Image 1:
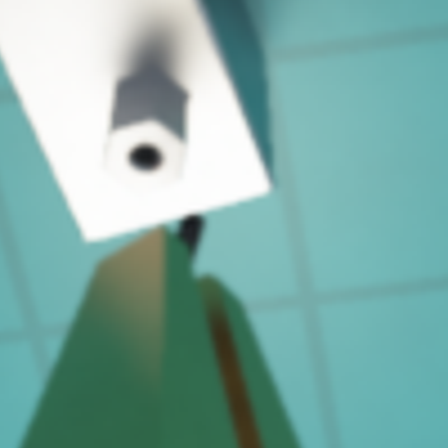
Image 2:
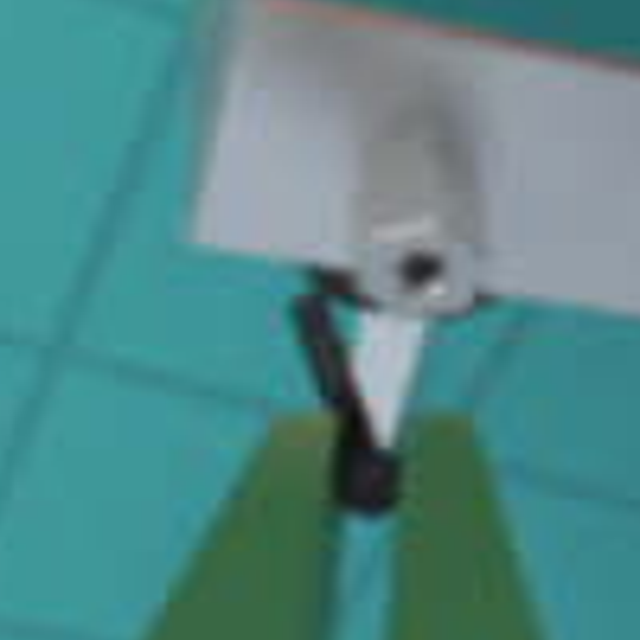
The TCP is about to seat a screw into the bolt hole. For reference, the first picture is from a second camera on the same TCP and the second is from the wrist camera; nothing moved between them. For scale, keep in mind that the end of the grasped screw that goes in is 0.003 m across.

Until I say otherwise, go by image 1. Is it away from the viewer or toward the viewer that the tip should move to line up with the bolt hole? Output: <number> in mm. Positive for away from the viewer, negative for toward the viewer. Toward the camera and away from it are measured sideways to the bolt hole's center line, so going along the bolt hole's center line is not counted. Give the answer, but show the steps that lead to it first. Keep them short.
Image 1: tip at [193, 221], bolt hole at [145, 158]
Image 2: tip at [306, 305], bolt hole at [422, 275]
Let g be the gap along the axis, d the offset away from image 1's camera, and s the offset to the right in image 1
s ≈ 5.9 mm
In image 1 it looks 6.7 mm out along the axis: 0.56 g + 0.83 d - 0.03 s = 6.7
In image 2 it looks 1.5 mm out along the axis: 0.64 g - 0.5 d + 0.58 s = 1.5
Solving: g = 2.3 mm, d = 6.8 mm
So: -6.8
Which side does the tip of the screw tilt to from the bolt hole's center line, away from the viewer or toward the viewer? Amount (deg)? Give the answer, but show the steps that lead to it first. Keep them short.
Tip at [193, 221]
10 mm back along its center line: [179, 262]
If it were straight, that would be at [191, 277]
The difference has a component of 13.0 px toward the viewer
At about 7.45 px/mm, that's 13.0 / 7.45 = 1.7 mm
Its tail end leans asin(1.7 / 10) = 10° that way, so its tip points away from the viewer
So: 10° away
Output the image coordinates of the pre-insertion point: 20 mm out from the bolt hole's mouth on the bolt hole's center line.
[135, 269]
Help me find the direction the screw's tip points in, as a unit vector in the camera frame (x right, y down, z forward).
[0.18, -0.25, 0.95]
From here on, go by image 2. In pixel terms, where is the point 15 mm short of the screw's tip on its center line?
[356, 438]
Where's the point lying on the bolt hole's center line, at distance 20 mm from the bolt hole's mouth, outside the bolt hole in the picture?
[438, 459]
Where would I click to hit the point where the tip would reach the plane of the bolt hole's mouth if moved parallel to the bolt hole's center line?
[306, 286]
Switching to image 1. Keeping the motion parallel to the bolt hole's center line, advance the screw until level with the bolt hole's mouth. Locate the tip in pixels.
[193, 210]
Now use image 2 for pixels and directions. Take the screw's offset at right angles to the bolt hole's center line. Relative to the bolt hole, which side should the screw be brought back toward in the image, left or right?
Right
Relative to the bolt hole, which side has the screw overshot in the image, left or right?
Left
